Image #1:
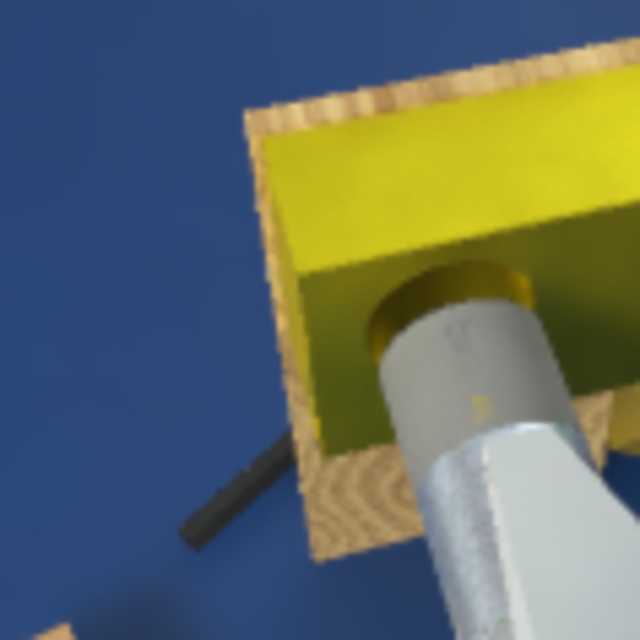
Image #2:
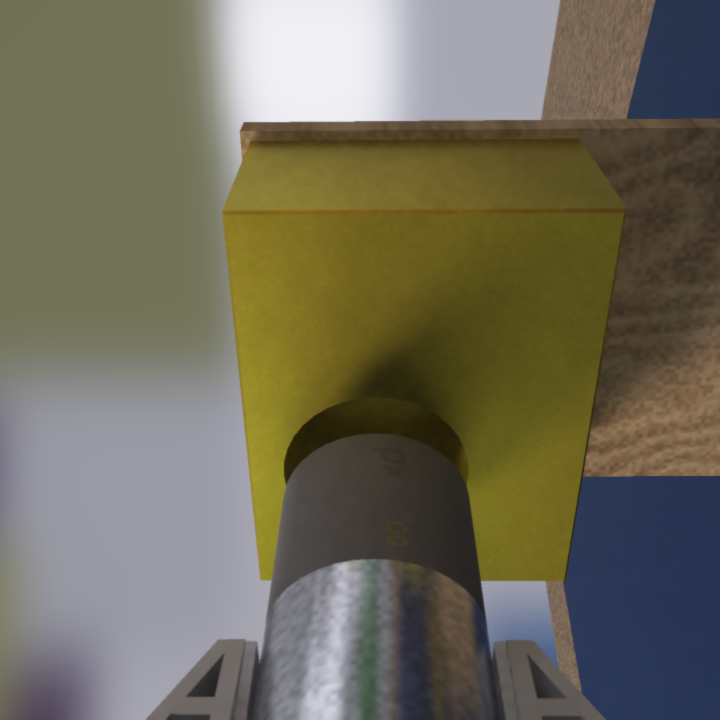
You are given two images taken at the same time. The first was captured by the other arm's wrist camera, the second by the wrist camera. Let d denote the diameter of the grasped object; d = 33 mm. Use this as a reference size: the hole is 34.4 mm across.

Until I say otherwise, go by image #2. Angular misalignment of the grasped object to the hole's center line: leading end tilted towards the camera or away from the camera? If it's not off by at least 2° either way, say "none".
none

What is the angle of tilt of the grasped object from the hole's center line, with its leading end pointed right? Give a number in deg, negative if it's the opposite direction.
0
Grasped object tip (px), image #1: [462, 355]
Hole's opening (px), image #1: [450, 319]
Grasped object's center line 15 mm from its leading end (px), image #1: [483, 417]
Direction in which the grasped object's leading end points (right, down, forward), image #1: [-0.29, -0.71, 0.64]
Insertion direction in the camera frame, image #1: [-0.30, -0.72, 0.63]
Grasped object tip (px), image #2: [376, 506]
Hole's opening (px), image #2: [376, 473]
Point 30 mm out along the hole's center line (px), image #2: [376, 597]
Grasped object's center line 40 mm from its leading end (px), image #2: [375, 704]
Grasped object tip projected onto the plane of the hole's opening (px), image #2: [376, 474]
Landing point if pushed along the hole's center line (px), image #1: [449, 320]

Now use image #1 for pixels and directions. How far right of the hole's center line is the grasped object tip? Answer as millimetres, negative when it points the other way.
-0.1
